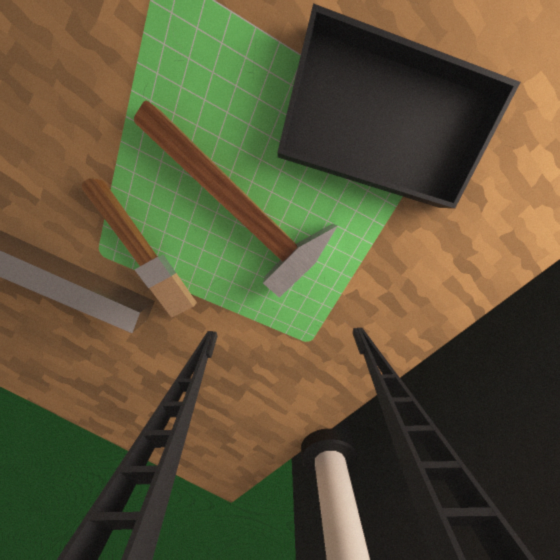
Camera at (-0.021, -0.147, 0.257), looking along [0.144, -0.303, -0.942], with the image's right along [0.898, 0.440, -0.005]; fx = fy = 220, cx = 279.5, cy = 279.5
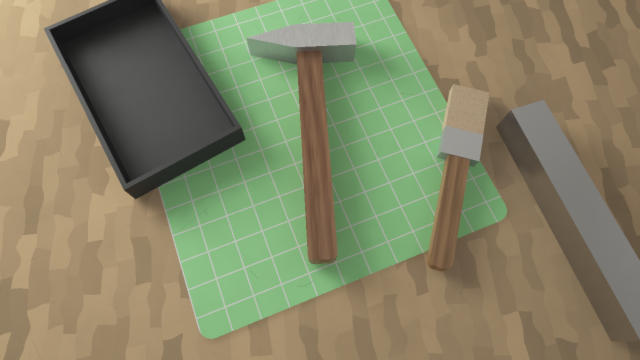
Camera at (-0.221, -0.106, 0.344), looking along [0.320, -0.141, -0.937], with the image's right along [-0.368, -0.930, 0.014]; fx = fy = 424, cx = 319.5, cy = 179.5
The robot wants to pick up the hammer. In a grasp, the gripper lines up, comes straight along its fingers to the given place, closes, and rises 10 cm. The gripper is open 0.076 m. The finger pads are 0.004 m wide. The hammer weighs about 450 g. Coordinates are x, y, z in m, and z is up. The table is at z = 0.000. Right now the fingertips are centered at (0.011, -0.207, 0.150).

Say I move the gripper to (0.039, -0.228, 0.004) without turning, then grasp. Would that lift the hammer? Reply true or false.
false

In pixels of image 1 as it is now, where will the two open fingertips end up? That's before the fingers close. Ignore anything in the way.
(265, 288) and (326, 287)

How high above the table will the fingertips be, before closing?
0.004 m
